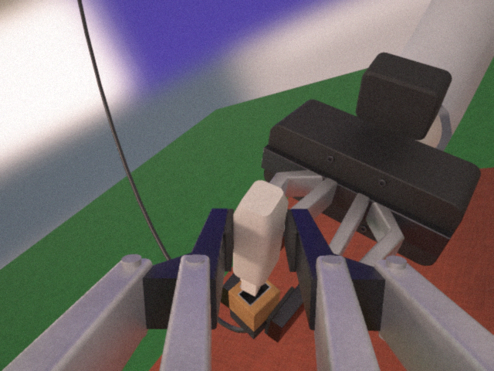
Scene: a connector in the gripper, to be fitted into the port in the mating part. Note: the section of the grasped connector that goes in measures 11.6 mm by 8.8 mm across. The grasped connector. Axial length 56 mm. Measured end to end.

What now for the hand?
Tilt the connector's back end 2 deg left and 2 deg to the far side, pivoting on its tip. Roll it 16 deg clockwise, as seen from its back end. Then guide it straight in.
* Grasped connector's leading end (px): [254, 281]
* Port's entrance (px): [254, 290]
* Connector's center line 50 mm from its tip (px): [261, 209]
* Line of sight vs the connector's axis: 28 deg
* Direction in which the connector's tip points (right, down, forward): [-0.03, 0.66, 0.75]
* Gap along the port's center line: 7 mm
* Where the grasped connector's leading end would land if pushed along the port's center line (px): [254, 290]
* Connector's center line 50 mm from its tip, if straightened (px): [255, 204]
